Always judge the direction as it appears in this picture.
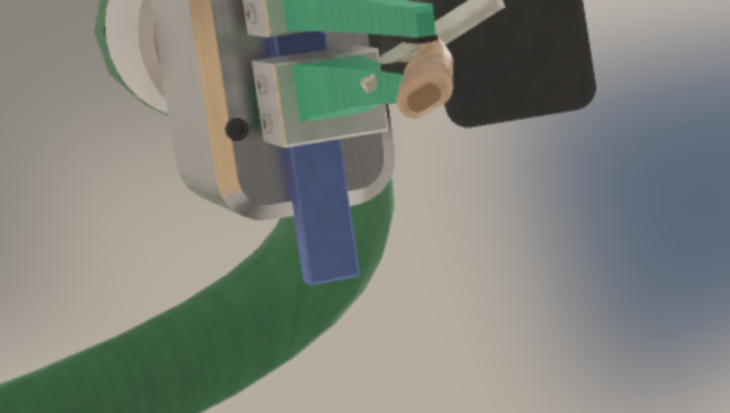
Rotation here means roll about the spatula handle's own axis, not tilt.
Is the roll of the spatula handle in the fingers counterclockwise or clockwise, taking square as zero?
counterclockwise

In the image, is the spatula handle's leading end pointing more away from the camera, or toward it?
toward
